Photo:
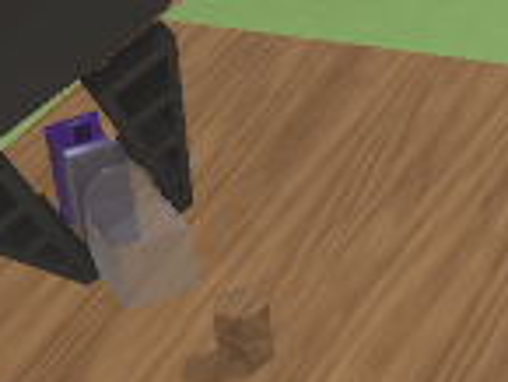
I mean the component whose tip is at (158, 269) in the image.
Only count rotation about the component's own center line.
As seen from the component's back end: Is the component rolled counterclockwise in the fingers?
Yes

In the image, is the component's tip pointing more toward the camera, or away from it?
Toward

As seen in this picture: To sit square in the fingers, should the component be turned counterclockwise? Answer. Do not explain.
Yes
